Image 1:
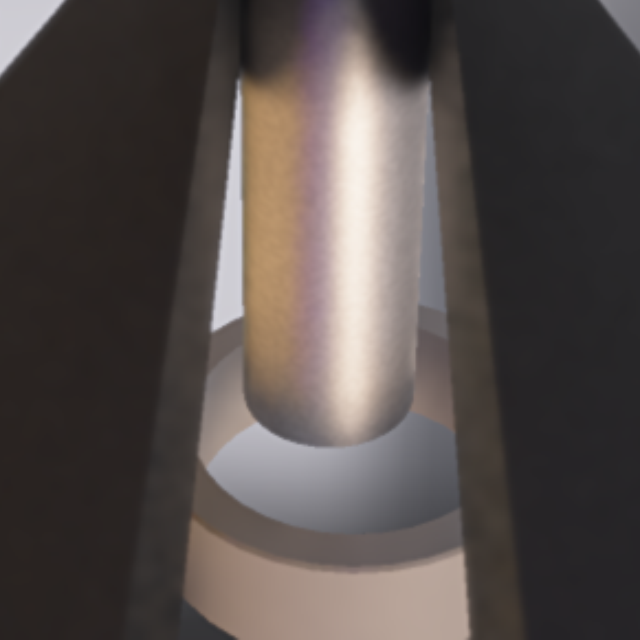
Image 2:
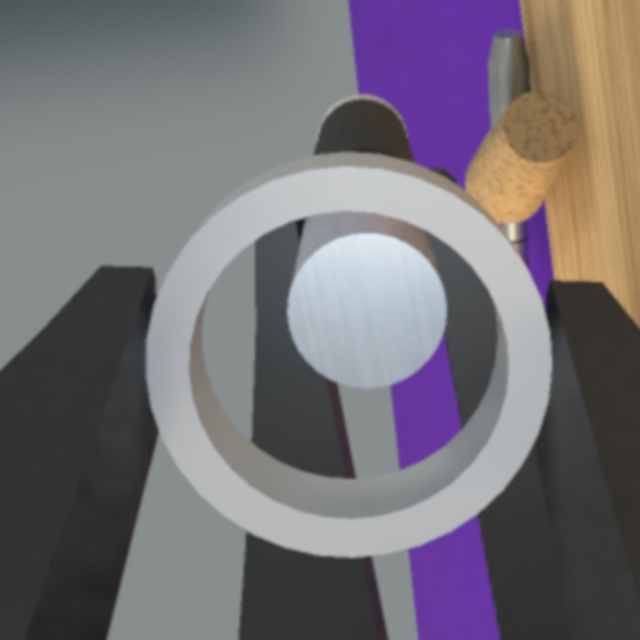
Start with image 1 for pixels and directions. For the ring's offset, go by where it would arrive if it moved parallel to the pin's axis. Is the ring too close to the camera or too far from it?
Too close
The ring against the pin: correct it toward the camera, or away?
away
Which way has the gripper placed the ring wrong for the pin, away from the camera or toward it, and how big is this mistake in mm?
Toward the camera, 1.9 mm.
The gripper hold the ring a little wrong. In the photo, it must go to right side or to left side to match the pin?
Left side
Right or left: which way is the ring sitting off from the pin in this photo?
right
